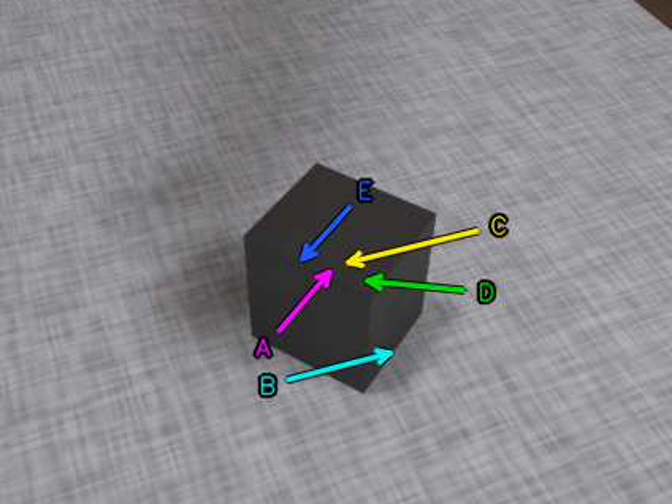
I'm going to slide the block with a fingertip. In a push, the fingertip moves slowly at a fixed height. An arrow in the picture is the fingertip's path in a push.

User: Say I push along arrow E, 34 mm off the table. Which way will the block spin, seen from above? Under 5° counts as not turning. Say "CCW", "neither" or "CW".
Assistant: CCW
